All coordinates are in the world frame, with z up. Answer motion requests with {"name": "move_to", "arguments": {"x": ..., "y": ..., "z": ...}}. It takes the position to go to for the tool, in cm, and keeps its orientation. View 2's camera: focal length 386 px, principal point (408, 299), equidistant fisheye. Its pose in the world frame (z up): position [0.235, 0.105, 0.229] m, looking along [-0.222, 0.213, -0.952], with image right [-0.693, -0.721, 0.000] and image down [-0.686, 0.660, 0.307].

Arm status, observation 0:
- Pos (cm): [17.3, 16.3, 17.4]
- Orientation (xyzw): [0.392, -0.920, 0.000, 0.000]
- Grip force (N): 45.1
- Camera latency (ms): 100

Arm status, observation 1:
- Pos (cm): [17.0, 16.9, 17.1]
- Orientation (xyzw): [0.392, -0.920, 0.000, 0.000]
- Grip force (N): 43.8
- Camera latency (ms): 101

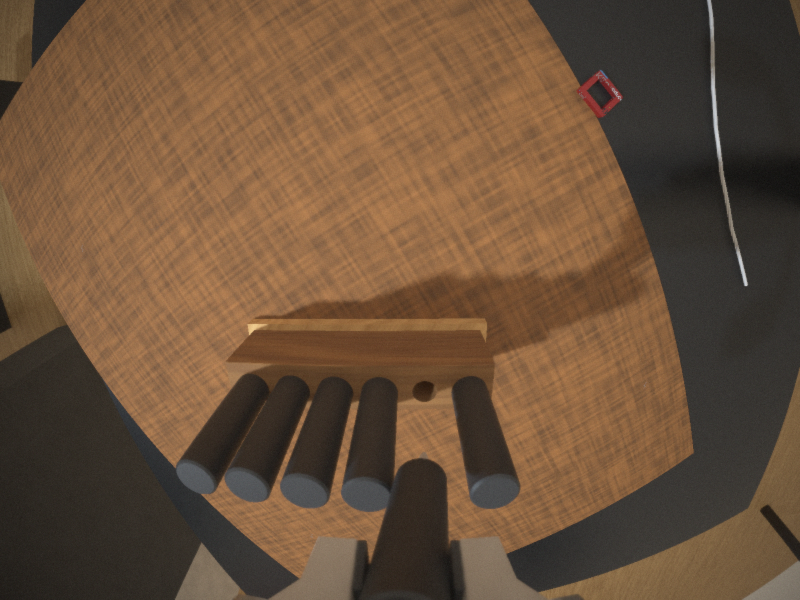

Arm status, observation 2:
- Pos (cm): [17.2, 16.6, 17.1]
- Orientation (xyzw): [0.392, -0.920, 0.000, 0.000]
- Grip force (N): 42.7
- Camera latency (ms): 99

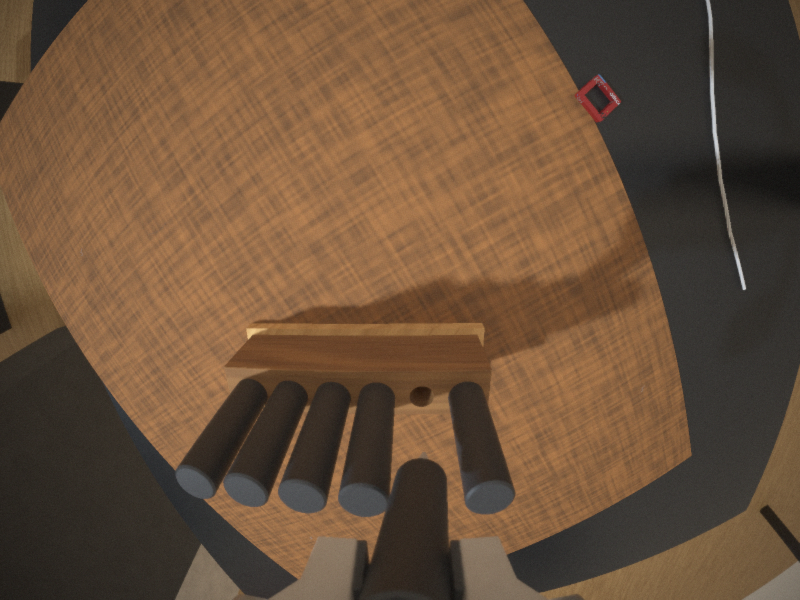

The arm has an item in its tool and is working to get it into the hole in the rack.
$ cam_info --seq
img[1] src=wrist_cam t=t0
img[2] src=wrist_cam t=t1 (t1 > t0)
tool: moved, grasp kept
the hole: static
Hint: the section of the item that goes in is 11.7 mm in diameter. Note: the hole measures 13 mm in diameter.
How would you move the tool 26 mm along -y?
{"name": "move_to", "arguments": {"x": 17.2, "y": 14.0, "z": 17.1}}
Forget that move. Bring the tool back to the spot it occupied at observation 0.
{"name": "move_to", "arguments": {"x": 17.3, "y": 16.3, "z": 17.4}}
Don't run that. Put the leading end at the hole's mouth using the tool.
{"name": "move_to", "arguments": {"x": 17.4, "y": 16.4, "z": 12.8}}
